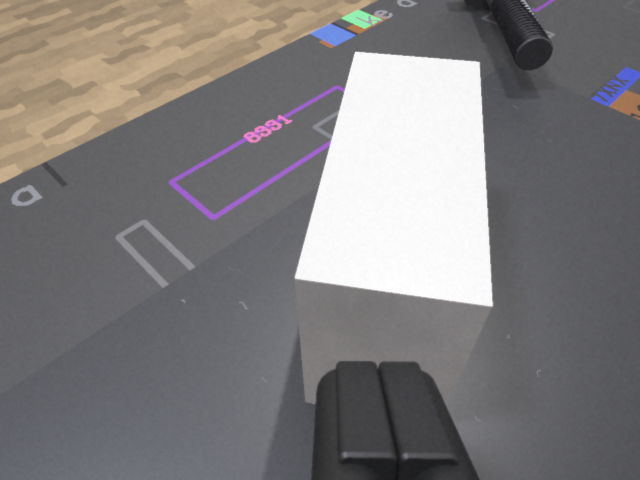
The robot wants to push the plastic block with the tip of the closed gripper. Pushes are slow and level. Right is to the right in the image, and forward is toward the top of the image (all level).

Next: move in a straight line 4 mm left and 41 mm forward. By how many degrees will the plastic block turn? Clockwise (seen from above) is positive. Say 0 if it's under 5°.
6

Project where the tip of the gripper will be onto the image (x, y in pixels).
(350, 258)

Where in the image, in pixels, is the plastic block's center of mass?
(394, 228)

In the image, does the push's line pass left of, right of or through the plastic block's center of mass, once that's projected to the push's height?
Left of it
